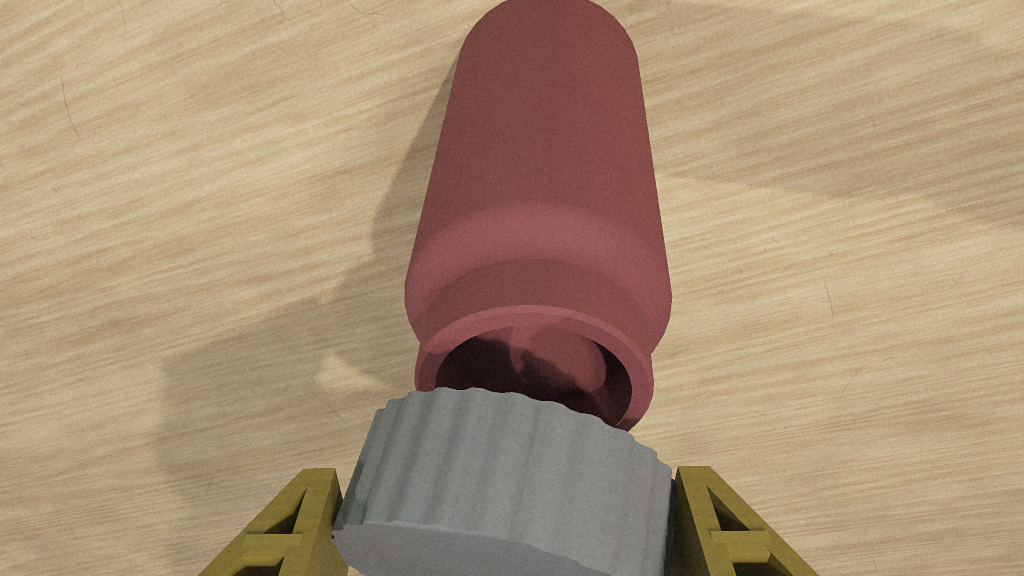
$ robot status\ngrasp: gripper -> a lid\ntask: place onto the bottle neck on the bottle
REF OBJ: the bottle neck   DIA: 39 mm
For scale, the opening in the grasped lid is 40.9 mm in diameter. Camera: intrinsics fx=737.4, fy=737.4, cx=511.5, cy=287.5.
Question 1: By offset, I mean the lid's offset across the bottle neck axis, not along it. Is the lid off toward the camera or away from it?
away
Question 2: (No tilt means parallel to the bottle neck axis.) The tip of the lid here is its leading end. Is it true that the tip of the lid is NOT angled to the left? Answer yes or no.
yes
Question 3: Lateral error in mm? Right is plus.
-1.3 mm
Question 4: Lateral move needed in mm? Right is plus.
1.3 mm
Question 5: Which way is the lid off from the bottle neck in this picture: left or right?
left
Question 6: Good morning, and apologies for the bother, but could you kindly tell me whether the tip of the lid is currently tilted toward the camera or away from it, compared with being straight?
Toward
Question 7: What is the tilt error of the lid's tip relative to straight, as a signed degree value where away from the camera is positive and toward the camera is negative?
-11°
